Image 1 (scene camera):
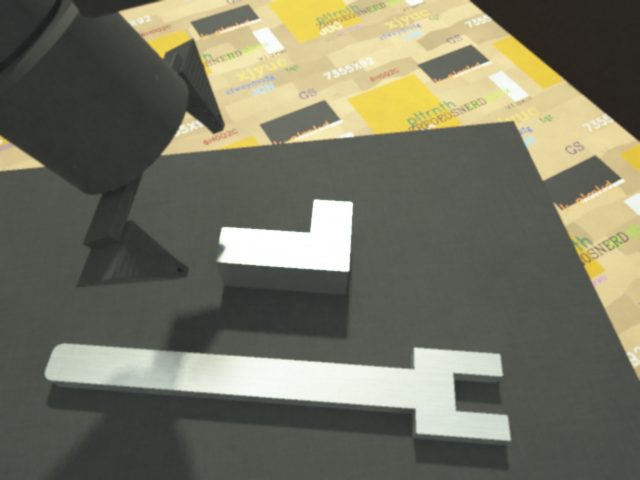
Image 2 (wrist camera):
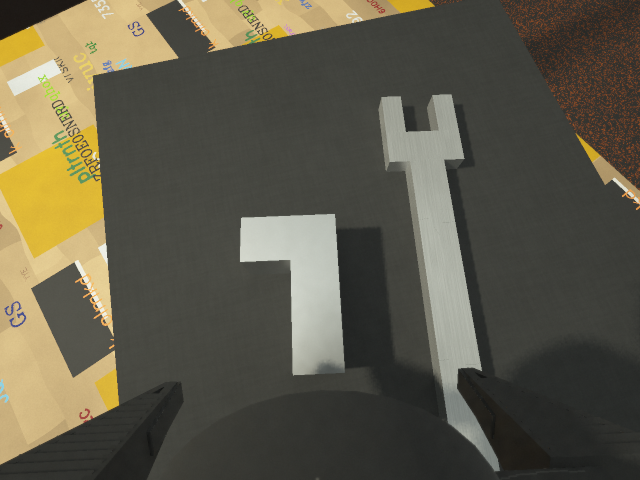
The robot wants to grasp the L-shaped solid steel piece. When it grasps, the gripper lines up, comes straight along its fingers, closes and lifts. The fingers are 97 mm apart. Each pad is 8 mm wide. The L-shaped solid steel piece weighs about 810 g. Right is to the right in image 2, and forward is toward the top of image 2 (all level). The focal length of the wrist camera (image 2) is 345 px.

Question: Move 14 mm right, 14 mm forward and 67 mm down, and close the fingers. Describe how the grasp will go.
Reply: It swings in the fingers, since they grip too far from its center of mass.

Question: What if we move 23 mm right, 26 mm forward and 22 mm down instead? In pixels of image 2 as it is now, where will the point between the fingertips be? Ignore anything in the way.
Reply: [372, 314]

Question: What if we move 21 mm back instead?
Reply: [320, 451]

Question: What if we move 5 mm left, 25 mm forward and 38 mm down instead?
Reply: [309, 322]

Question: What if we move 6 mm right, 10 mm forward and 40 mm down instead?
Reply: [334, 354]

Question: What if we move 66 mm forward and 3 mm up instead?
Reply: [320, 209]
